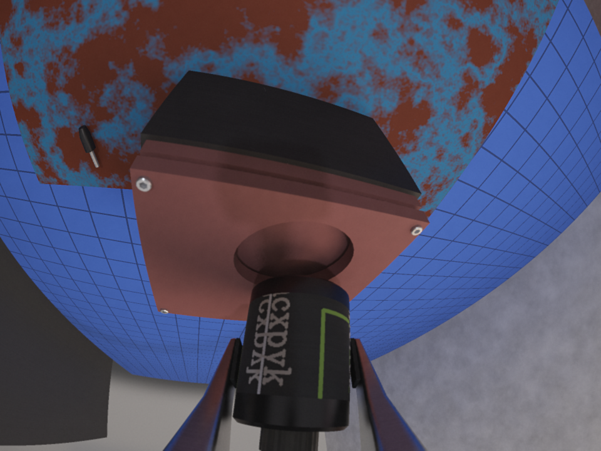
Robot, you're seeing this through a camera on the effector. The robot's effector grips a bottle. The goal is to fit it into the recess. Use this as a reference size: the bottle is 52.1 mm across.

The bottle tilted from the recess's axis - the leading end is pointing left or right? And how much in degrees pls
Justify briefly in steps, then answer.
Leading end at (300,296)
50 mm back along its center line: (293,390)
If it were straight, that would be at (311,390)
The difference has a component of 18.4 px left
At about 2.16 px/mm, that's 18.4 / 2.16 = 8.5 mm
Its tail end leans asin(8.5 / 50) = 10° that way, so its leading end points right
Final answer: right, 10 degrees
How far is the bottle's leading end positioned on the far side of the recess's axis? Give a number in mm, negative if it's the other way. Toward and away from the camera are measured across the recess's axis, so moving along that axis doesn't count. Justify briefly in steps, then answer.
Leading end at (300,296), recess at (294,261)
Gap along the axis ≈ 10.2 mm
Pushed straight in, it lands at (298,280)
Its miss has a component of 19.1 px farther from the camera
Scale that way ≈ 0.96 px/mm
Offset = 19.1 / 0.96 = 19.9 mm
Final answer: 19.9
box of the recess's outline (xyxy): [233, 221, 353, 289]
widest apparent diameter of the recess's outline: 121 px
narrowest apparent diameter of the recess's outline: 67 px
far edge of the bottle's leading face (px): (302,313)
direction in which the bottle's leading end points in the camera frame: [0.07, -0.76, 0.64]
